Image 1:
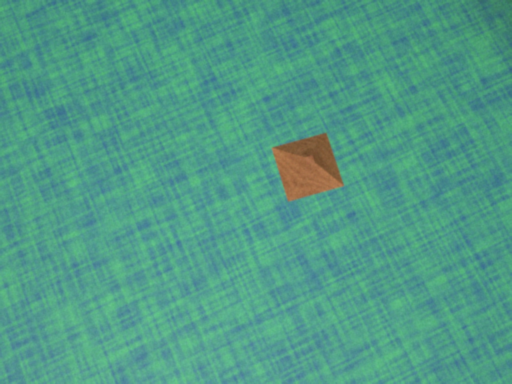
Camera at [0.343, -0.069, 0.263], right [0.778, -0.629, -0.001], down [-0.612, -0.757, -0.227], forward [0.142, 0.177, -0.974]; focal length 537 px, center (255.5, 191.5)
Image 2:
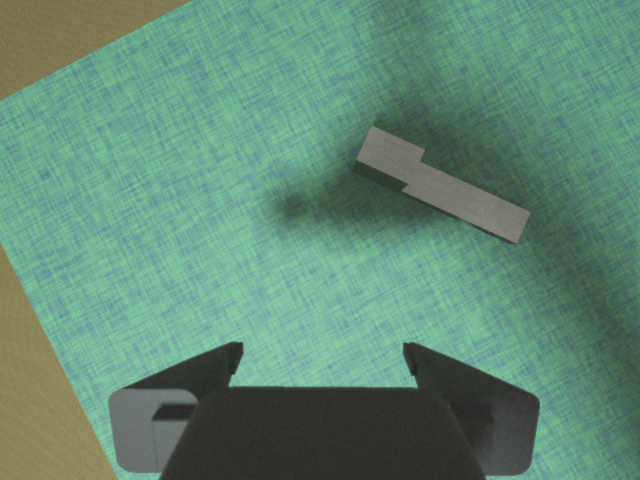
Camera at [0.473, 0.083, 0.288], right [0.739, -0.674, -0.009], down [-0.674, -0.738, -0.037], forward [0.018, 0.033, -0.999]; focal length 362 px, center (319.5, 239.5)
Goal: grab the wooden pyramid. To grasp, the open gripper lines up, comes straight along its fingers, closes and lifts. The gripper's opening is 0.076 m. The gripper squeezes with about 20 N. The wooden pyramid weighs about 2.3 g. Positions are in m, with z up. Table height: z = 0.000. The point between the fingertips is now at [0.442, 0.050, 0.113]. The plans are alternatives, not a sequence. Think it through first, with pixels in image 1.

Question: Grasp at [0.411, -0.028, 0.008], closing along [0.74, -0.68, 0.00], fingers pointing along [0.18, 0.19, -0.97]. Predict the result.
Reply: Open fingertips: [234, 157] and [388, 167]
Their height above the table: 0.008 m
Way in: clear.
The fingers overlap it by 0.004 m from their tips.
They meet a corner or a slope.
That's too steep for friction to hold.
Answer: It slips out of the fingers as they lift.

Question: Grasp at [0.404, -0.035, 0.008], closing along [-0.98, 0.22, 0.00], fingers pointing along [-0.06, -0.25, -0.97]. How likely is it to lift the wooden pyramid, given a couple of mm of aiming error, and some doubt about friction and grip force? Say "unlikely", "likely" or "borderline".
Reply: Open fingertips: [240, 214] and [378, 148]
Their height above the table: 0.008 m
Way in: clear.
The fingers overlap it by 0.002 m from their tips.
They meet a corner or a slope.
That's too steep for friction to hold.
Answer: unlikely
